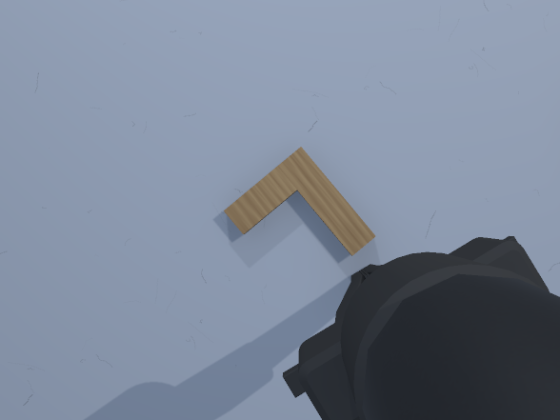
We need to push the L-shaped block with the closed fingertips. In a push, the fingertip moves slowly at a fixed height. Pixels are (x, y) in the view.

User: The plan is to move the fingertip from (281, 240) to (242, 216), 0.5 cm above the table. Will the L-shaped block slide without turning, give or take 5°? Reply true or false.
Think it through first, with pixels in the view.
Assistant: In the view, it goes mostly left.
The center of mass is at (301, 201).
The push's line passes below the center of mass.
Pushing left, below the center of mass, turns it clockwise.
Answer: false
